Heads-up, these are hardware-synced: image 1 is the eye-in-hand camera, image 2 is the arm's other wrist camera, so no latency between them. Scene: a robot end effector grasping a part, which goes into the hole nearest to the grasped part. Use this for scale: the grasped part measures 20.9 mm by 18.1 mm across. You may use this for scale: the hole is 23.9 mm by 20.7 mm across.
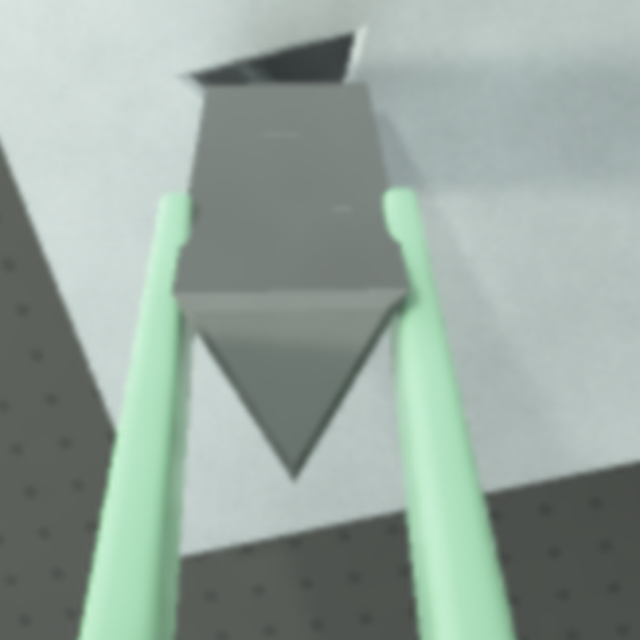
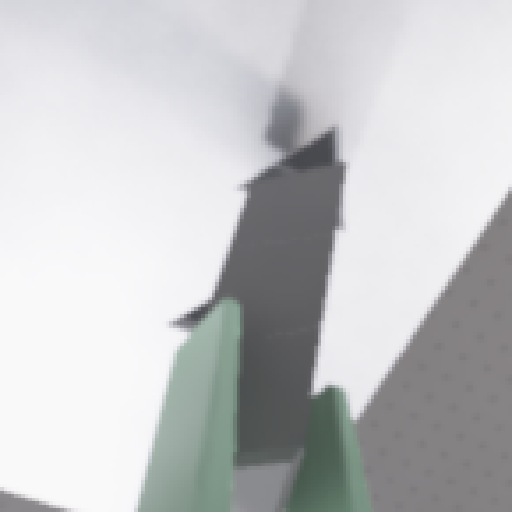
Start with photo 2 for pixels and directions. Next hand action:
Swing the part's back end 10.3° right, pivoting on its leading end. Twist it 16.5° counterclockwise, as seen from its back end. Shift the part 0.9 mm away from the camera. Then guide it straight in.
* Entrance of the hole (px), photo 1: (288, 102)
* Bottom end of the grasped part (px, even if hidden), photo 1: (287, 126)
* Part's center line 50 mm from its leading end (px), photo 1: (290, 262)
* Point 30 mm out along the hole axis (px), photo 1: (261, 202)
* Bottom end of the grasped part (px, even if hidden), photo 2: (307, 194)
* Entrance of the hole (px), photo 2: (306, 181)
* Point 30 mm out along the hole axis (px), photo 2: (316, 263)
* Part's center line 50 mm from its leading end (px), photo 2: (270, 363)
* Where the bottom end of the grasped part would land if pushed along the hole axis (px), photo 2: (305, 178)
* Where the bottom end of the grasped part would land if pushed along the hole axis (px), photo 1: (292, 106)

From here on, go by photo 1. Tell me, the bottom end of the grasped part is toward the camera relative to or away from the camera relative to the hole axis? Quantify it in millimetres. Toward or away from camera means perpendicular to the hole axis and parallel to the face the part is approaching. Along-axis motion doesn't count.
Away, 0.4 mm
